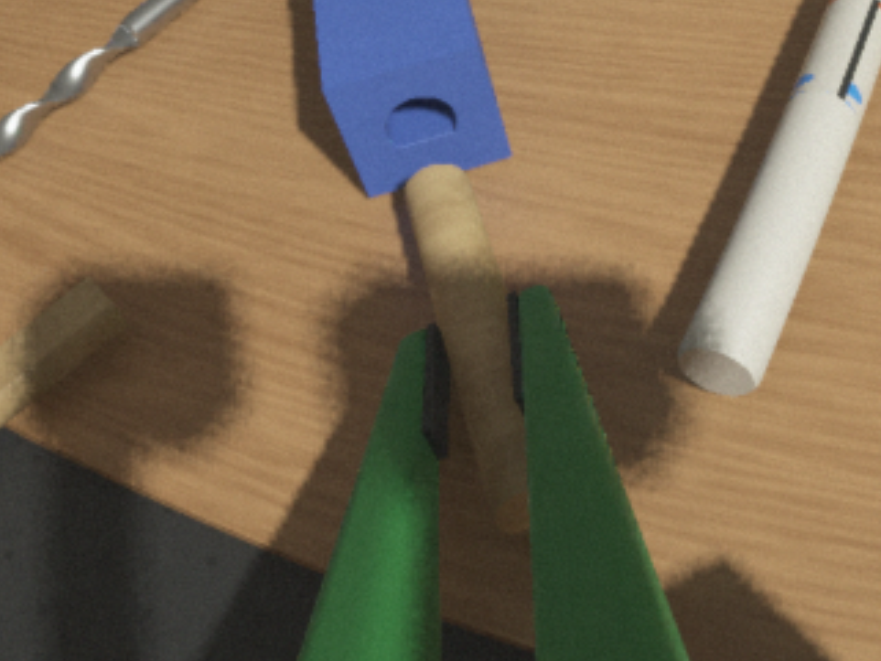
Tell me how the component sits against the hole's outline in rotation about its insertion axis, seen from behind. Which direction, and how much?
Counterclockwise, 8 degrees

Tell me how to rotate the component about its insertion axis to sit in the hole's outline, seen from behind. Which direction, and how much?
Clockwise, 8 degrees

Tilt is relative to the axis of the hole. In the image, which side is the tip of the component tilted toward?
Left

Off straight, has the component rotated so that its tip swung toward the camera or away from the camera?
Away from the camera

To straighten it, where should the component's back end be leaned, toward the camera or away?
It should be leaned away from the camera.

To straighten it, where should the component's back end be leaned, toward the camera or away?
It should be leaned away from the camera.

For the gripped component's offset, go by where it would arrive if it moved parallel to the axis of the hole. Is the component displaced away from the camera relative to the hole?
Yes
